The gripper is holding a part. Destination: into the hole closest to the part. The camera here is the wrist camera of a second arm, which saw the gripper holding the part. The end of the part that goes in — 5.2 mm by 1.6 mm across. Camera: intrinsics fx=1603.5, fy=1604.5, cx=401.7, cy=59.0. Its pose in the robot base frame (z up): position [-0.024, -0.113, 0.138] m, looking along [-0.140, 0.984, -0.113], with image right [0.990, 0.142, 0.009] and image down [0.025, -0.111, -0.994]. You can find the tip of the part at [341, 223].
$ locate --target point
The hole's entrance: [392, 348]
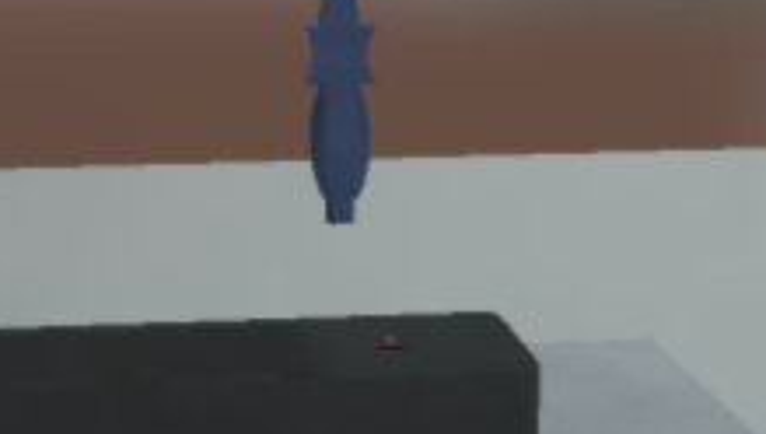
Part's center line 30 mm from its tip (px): [338, 52]
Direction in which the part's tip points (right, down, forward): [0.01, 0.99, 0.14]
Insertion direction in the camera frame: [-0.01, 0.99, 0.11]
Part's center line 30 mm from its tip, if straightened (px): [342, 52]
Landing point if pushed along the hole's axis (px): [340, 354]
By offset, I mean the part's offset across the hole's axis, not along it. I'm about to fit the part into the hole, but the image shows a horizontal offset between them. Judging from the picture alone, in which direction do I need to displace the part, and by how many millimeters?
Right, 9 mm.
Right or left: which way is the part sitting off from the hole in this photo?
left
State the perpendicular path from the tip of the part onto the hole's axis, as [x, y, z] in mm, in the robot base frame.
[8.4, 5.5, 0.0]
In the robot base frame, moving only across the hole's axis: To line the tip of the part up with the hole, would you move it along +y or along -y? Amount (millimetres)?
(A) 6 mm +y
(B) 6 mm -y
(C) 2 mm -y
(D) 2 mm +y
A
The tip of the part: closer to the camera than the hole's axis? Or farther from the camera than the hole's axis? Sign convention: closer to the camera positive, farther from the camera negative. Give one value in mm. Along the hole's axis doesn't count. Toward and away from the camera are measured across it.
4
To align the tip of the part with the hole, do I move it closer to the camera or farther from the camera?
Farther
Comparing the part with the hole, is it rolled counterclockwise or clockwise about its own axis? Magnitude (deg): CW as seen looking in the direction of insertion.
Unclear from this view: somewhere between 38.0° clockwise and 17.0° counterclockwise. A closer look or another angle would help.
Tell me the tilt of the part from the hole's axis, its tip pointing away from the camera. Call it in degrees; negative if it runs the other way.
1.8
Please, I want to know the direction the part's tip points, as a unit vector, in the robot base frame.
[0.01, 0.03, -1.00]
